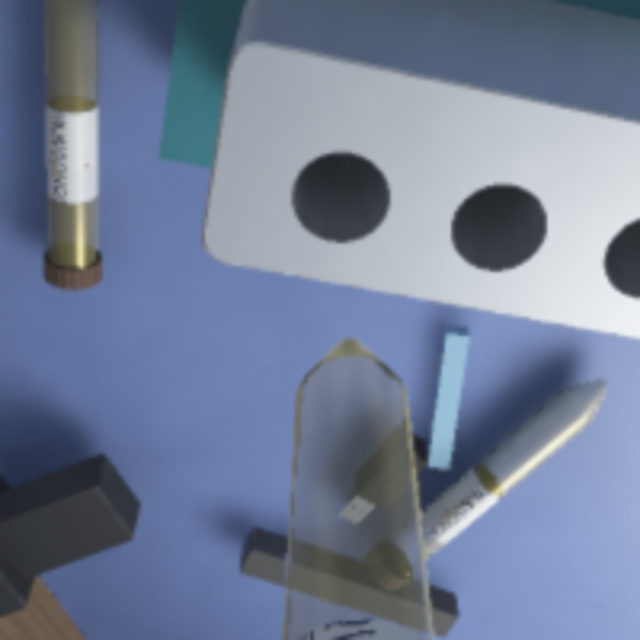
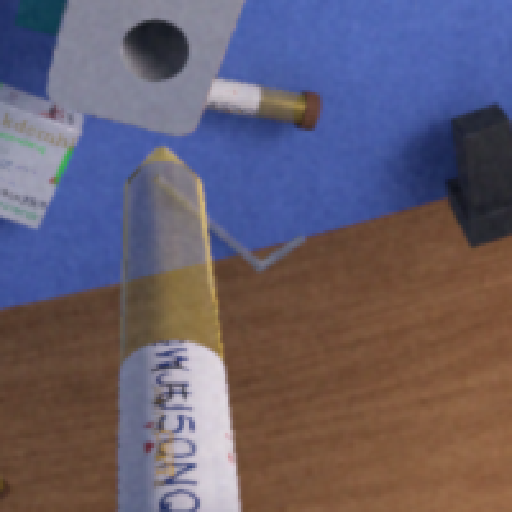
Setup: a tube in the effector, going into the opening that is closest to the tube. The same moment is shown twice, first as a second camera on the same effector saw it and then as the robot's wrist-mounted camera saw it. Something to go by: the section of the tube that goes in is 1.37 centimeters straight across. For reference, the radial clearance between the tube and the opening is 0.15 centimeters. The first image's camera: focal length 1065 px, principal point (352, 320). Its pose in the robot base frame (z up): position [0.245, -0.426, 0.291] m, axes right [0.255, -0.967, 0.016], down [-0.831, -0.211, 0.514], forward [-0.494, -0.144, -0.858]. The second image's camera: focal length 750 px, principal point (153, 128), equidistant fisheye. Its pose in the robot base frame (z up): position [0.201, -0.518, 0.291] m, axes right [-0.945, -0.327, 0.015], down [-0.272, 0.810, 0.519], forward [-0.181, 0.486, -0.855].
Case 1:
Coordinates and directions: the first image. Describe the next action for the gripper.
It's lined up and straight, so guide it straight in.
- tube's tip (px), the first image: (349, 348)
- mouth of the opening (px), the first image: (341, 198)
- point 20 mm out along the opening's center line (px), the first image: (342, 253)
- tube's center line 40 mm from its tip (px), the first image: (356, 567)
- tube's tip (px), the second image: (161, 154)
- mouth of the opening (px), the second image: (155, 51)
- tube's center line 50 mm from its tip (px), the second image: (171, 358)
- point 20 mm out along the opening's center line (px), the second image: (156, 90)
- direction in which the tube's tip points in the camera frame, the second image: [-0.02, -0.52, 0.86]
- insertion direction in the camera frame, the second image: [-0.01, -0.52, 0.85]
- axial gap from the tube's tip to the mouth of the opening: 46.5 mm
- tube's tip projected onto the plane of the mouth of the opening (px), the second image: (156, 48)
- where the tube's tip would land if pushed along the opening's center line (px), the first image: (345, 200)
